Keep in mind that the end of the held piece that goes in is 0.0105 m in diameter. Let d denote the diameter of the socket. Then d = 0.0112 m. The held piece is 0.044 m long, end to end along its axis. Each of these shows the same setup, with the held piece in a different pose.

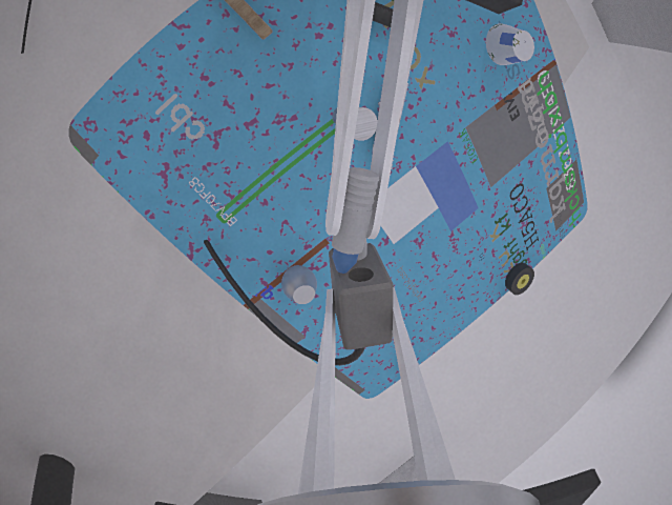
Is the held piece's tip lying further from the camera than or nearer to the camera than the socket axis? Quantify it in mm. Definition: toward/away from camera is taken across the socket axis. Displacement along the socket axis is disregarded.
nearer, 0.3 mm

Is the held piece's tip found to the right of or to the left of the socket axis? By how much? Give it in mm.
left, 8.1 mm

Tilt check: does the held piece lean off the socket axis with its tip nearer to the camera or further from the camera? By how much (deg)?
nearer, 2°

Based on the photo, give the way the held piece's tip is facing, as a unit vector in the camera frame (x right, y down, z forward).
[-0.18, 0.87, 0.46]

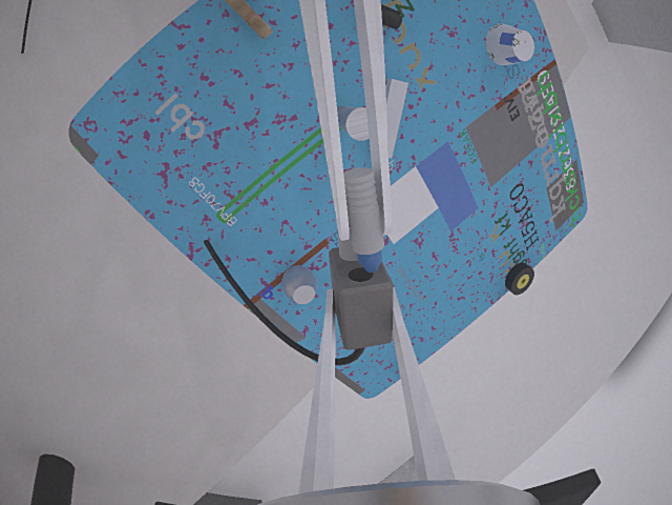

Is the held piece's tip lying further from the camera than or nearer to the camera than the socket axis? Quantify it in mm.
further, 0.4 mm

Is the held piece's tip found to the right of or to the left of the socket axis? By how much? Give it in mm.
right, 4.9 mm

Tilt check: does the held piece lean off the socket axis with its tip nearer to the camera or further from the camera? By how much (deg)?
further, 1°

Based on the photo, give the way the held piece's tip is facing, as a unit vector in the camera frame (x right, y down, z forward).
[0.18, 0.85, 0.50]

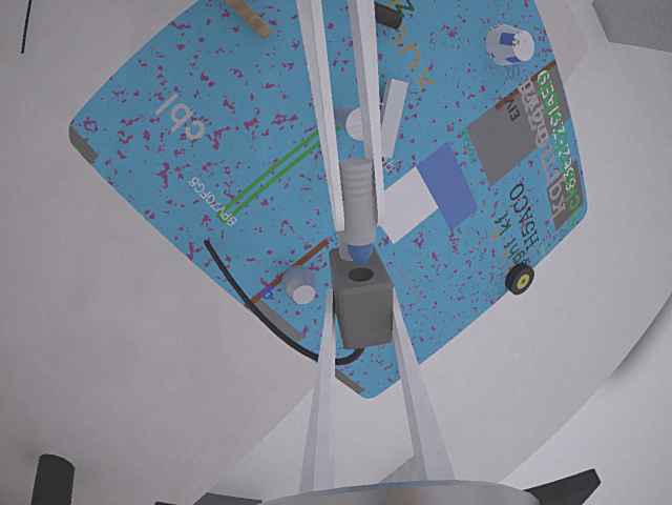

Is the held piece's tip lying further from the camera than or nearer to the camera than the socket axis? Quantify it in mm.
further, 0.2 mm

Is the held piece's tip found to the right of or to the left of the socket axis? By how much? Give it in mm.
right, 0.2 mm

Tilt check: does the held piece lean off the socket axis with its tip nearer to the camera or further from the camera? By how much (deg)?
0°

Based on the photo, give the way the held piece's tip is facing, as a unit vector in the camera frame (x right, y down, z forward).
[0.08, 0.87, 0.50]

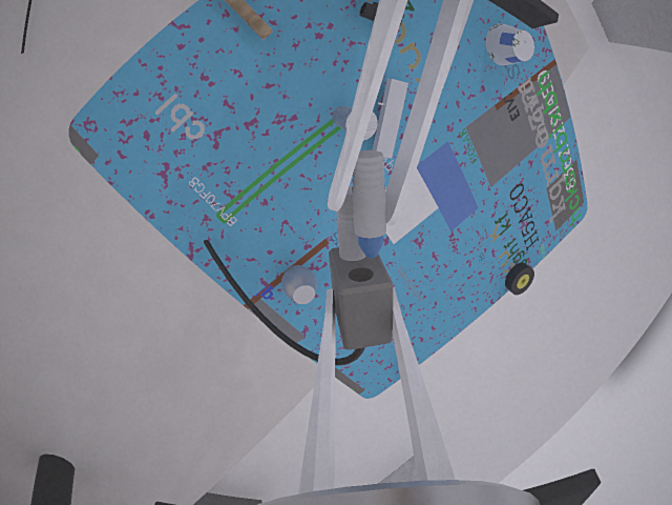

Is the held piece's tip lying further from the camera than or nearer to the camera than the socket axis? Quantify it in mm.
further, 1.9 mm

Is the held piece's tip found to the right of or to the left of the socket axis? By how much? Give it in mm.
right, 4.8 mm

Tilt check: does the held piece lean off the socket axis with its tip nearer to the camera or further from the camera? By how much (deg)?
0°

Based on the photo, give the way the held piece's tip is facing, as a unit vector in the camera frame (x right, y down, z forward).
[0.08, 0.87, 0.49]

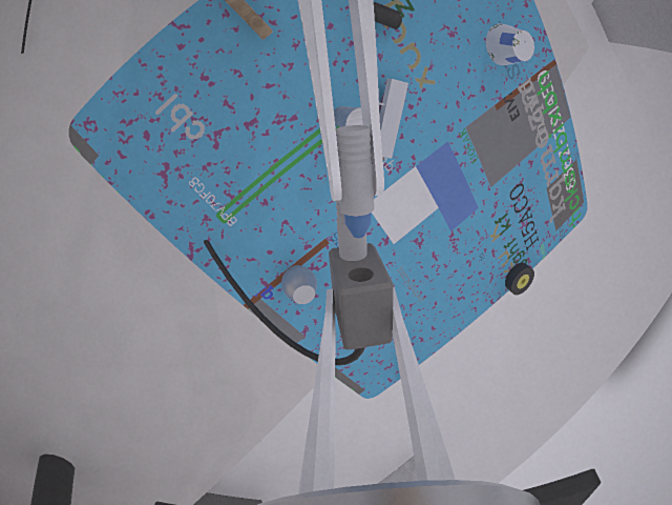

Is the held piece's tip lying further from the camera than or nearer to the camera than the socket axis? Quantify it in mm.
0.0 mm

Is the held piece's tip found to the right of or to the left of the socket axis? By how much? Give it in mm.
0.0 mm

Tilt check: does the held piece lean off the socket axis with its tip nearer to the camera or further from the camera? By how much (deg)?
0°

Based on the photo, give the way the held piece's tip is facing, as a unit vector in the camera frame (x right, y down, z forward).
[0.08, 0.87, 0.49]

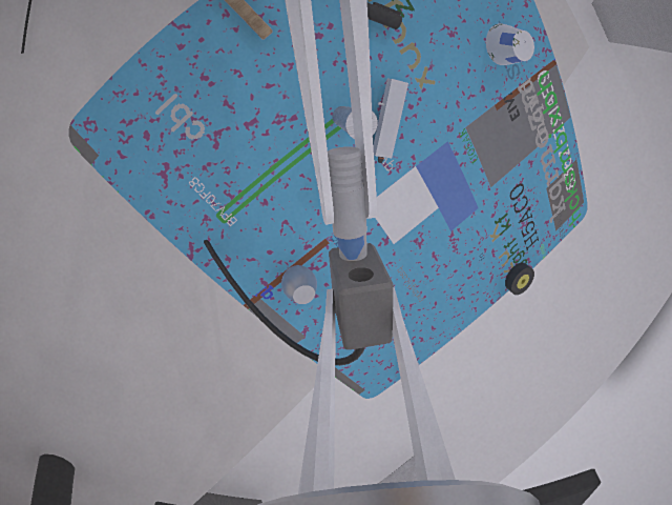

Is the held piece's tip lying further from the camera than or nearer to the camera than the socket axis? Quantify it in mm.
nearer, 4.8 mm

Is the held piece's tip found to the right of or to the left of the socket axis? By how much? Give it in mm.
left, 3.3 mm

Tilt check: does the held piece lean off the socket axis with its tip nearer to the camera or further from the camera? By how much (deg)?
0°

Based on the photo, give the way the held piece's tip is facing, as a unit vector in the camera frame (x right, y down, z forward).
[0.09, 0.86, 0.50]

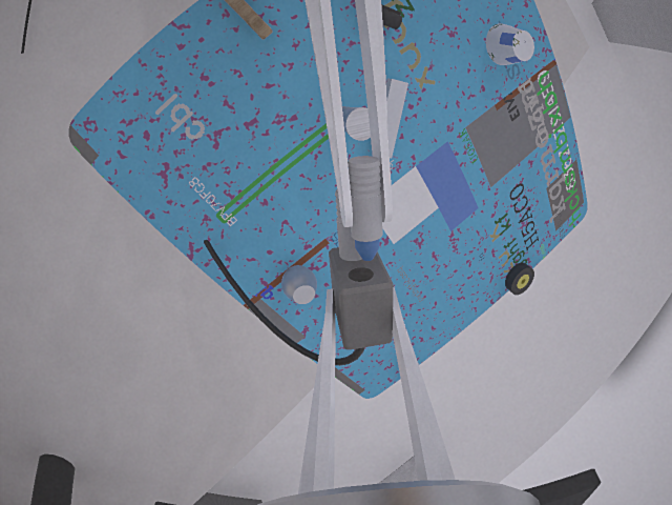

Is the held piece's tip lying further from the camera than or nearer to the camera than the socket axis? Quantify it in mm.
further, 4.0 mm

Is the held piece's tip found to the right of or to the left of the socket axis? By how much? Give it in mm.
right, 3.3 mm

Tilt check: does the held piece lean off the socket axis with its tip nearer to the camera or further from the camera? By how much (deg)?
0°

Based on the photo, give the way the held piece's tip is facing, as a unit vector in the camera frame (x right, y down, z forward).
[0.08, 0.87, 0.49]

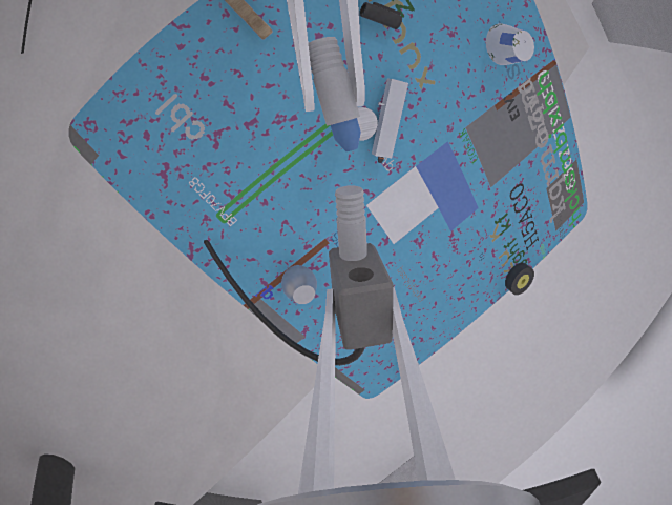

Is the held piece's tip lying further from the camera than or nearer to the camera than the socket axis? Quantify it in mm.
further, 5.4 mm

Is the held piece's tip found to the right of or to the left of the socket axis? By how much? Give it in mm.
left, 0.8 mm

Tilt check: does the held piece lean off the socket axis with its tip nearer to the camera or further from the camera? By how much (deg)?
nearer, 7°

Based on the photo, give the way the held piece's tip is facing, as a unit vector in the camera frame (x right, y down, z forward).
[0.27, 0.89, 0.36]
